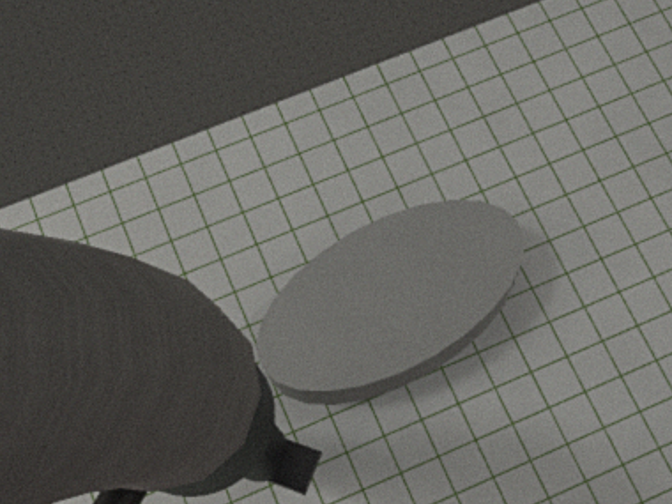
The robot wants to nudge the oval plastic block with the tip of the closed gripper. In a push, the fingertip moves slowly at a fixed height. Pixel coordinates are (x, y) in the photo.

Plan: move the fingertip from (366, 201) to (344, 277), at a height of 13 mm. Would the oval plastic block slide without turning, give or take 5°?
No.
